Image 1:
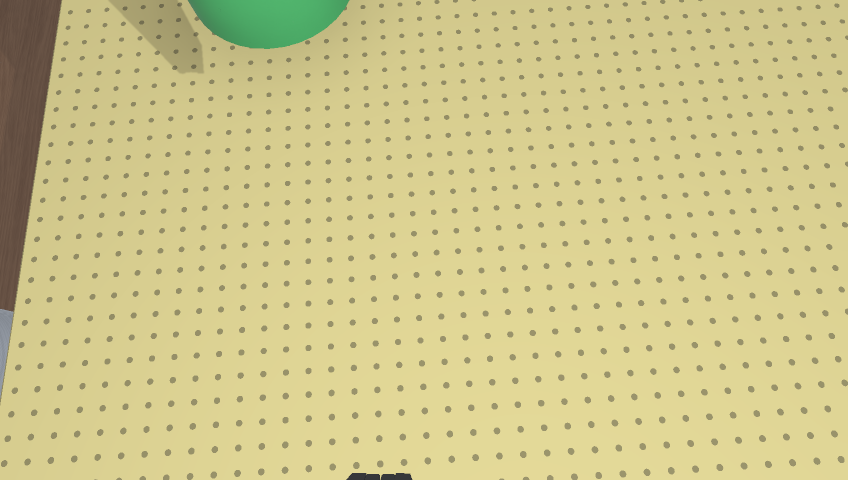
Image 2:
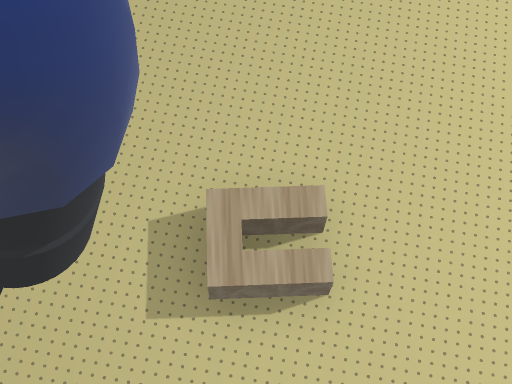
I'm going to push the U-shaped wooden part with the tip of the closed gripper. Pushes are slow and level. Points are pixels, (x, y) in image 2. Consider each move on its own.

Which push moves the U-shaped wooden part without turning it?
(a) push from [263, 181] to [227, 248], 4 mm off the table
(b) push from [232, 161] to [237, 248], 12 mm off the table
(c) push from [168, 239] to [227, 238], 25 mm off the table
(c)

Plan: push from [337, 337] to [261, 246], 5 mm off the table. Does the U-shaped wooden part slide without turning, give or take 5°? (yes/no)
no

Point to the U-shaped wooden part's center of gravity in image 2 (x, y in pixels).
[262, 242]

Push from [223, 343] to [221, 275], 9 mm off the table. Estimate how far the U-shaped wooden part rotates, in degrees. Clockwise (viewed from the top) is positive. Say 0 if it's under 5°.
15

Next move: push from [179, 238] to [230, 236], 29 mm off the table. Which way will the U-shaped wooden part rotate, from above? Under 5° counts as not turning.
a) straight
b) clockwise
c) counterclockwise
a

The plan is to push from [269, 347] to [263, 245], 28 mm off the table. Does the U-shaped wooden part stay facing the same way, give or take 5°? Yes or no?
Yes

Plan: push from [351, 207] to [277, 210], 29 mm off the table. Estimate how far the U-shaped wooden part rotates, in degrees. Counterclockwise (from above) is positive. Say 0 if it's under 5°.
17

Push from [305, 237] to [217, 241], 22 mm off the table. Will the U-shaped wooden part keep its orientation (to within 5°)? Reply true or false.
true

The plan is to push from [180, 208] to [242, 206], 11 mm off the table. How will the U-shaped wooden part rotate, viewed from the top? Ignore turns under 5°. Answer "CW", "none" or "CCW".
CW

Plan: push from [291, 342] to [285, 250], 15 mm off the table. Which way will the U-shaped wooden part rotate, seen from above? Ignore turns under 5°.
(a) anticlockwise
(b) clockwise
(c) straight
a

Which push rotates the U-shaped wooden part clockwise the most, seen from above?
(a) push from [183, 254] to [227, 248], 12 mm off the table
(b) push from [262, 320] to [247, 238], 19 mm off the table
(b)
